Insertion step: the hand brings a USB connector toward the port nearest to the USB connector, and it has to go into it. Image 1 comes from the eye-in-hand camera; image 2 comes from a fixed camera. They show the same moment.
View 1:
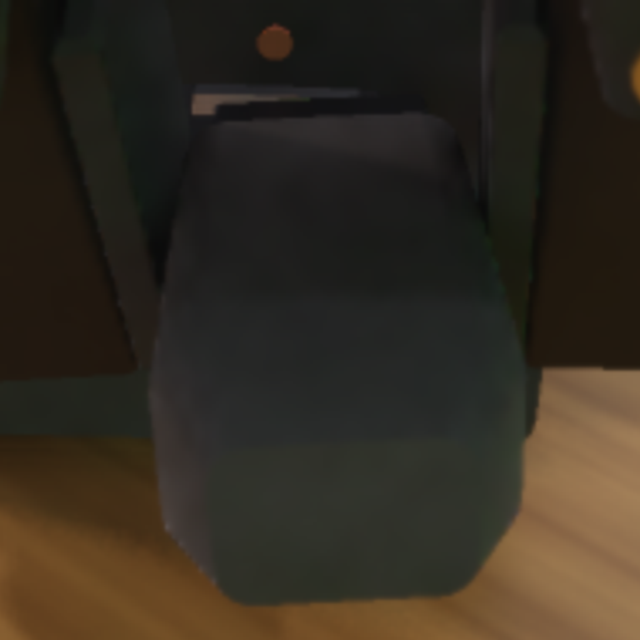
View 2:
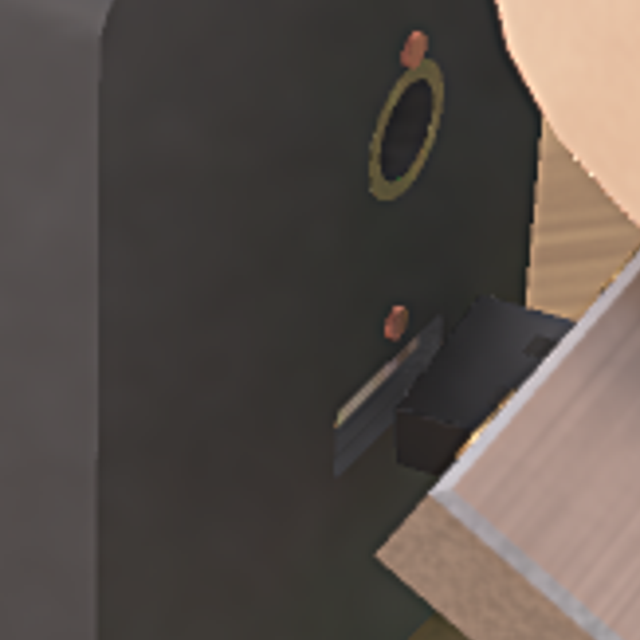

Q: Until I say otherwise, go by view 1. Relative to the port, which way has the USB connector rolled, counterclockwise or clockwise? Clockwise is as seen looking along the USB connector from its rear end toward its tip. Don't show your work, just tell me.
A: counterclockwise
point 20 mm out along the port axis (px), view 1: [238, 256]
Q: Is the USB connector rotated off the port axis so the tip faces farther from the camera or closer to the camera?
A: farther
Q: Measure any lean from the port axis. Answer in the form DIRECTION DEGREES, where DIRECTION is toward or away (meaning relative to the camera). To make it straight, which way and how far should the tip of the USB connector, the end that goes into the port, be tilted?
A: toward 3
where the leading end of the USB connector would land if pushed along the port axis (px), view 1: [321, 123]
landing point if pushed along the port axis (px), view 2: [413, 368]
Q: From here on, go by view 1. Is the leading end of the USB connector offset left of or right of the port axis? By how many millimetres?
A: right, 2.8 mm
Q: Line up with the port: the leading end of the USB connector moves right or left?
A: left
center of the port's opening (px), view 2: [388, 394]
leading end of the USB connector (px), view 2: [437, 377]
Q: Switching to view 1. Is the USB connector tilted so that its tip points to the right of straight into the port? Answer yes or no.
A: no
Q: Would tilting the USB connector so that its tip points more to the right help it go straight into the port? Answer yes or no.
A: yes
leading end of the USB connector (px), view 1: [320, 132]
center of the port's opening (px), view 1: [272, 124]
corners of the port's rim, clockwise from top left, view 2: [337, 413], [442, 310], [437, 377], [333, 481]
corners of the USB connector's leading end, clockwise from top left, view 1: [213, 102], [423, 93], [424, 164], [218, 173]
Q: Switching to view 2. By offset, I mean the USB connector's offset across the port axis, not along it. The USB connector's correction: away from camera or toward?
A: Toward the camera.
